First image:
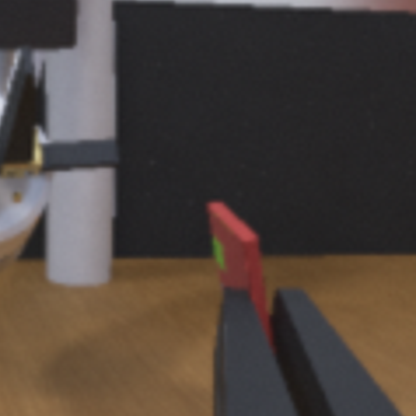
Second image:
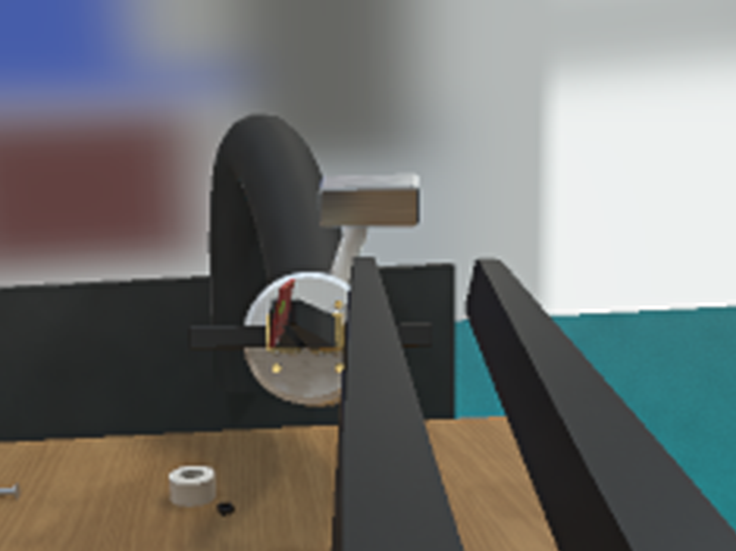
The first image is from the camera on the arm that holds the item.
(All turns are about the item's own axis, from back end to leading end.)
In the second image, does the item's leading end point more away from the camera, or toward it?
toward

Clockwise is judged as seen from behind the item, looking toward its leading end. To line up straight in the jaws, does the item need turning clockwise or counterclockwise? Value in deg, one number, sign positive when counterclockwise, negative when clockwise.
-14

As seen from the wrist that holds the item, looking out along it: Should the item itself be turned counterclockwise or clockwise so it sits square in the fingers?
clockwise

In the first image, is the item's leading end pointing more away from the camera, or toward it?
away
